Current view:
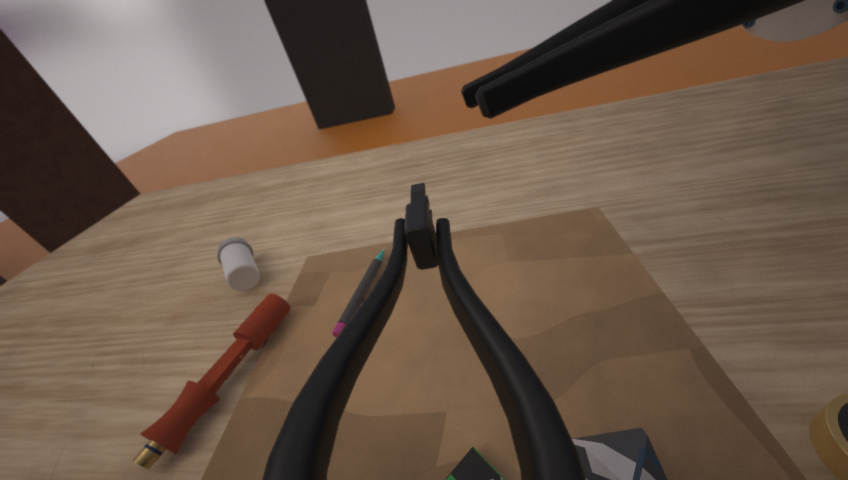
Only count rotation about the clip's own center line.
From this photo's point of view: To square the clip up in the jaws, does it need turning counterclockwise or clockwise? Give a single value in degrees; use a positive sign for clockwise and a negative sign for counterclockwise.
+13
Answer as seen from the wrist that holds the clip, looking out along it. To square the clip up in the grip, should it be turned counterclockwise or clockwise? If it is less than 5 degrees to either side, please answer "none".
clockwise
